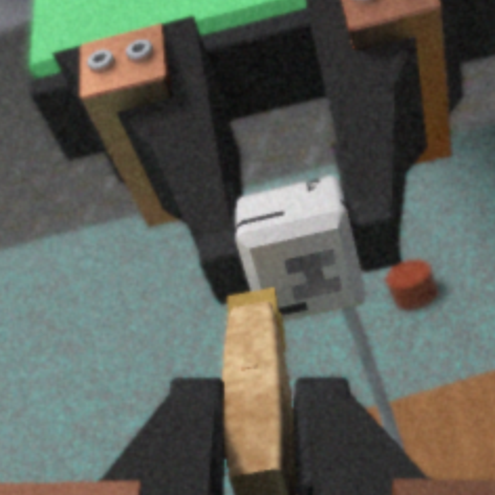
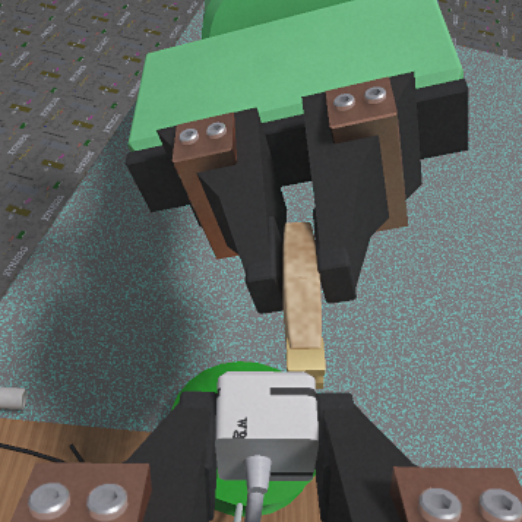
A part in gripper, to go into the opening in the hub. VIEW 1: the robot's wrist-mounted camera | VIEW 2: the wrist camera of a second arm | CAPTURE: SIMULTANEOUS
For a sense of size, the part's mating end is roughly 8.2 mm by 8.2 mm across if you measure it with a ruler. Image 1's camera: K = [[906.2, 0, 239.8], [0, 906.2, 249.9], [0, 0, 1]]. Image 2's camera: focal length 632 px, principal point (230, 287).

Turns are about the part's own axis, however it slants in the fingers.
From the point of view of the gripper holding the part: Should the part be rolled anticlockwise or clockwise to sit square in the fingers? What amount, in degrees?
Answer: 12.8° clockwise

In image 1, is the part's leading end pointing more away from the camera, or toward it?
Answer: Away

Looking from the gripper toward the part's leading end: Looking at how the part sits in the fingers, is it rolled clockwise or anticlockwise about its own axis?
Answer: Anticlockwise
